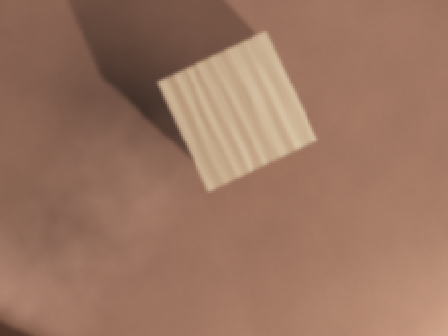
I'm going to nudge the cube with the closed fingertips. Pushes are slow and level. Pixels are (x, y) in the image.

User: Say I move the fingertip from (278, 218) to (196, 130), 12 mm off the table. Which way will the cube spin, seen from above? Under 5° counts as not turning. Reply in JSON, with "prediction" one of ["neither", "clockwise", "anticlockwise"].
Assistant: {"prediction": "clockwise"}
